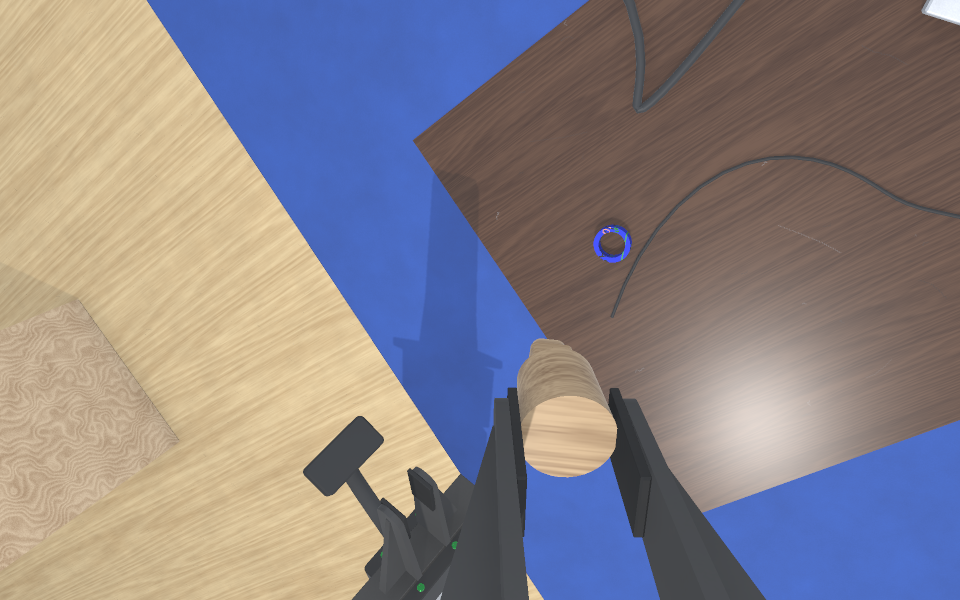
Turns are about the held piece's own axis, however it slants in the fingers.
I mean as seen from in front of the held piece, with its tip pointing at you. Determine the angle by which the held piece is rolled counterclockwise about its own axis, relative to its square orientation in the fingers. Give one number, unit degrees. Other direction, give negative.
6
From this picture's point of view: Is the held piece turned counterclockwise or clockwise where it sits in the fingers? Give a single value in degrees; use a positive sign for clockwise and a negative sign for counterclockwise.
6
